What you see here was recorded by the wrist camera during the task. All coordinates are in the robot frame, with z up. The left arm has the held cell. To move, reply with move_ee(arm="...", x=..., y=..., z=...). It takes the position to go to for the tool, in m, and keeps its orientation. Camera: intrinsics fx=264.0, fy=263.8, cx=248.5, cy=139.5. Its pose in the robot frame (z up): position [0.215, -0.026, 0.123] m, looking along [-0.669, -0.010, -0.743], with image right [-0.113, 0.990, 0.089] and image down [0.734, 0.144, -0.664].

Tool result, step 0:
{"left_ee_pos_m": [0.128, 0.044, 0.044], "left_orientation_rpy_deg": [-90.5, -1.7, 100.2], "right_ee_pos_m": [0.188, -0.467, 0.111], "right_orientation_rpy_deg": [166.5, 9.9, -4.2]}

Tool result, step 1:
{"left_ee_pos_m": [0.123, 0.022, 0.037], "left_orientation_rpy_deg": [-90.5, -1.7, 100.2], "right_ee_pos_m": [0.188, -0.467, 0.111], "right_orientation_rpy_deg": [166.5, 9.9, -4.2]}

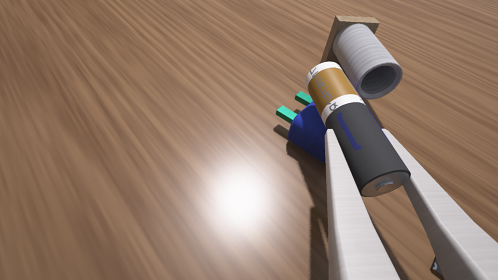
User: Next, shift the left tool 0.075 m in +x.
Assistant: move_ee(arm="left", x=0.198, y=0.022, z=0.037)
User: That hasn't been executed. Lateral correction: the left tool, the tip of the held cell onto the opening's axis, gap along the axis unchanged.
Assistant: move_ee(arm="left", x=0.114, y=0.064, z=0.028)
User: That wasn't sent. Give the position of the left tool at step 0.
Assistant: [0.128, 0.044, 0.044]
